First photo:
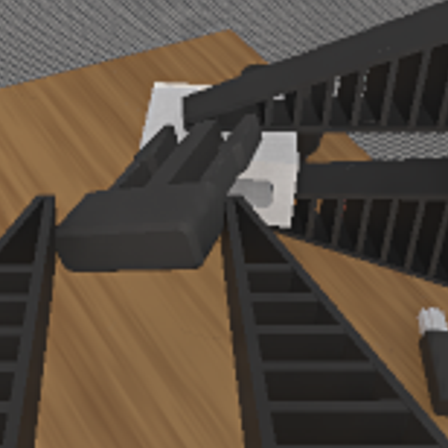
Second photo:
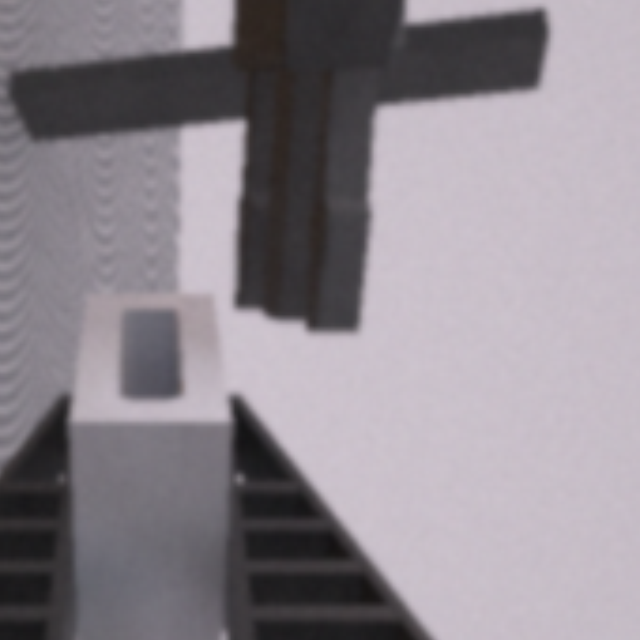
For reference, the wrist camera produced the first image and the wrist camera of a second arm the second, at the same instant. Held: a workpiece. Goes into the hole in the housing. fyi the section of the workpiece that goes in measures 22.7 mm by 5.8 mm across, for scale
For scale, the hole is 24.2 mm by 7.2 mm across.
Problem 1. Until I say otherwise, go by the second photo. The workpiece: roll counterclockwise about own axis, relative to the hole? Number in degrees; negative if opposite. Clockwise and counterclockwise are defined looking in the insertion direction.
20
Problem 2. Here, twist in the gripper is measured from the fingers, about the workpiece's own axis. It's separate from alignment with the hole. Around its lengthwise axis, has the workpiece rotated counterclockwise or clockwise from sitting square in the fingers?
Counterclockwise
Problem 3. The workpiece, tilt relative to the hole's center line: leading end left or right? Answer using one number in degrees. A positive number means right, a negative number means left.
-1
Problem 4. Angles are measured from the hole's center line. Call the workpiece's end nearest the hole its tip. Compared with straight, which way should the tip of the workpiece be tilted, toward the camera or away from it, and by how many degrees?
Away from the camera, 17°
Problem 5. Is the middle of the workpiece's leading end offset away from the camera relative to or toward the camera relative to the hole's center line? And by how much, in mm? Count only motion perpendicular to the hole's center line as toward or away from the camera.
Away, 3 mm
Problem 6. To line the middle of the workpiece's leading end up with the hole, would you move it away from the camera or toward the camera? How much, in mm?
Toward, 3 mm
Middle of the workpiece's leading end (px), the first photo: [212, 132]
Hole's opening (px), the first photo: [215, 190]
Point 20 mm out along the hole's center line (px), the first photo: [210, 250]
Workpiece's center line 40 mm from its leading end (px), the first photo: [128, 242]
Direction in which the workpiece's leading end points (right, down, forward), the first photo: [0.40, -0.46, 0.79]
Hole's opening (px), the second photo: [150, 349]
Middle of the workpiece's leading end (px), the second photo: [292, 320]
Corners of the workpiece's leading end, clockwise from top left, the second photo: [232, 308], [273, 308], [361, 333], [314, 333]
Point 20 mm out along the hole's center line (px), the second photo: [150, 183]
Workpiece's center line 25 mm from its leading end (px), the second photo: [306, 100]
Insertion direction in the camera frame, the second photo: [0.00, 0.90, 0.43]
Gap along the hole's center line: 3 mm
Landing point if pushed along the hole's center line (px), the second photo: [290, 344]
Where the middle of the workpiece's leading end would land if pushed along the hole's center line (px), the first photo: [212, 124]
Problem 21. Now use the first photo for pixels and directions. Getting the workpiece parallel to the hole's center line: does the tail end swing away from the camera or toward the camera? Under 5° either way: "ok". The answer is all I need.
ok
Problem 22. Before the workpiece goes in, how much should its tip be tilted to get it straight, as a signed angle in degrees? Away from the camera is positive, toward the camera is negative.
-2°
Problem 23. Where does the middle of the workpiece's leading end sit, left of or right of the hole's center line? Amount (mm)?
Left, 2 mm
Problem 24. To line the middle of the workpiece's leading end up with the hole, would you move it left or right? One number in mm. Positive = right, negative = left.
2
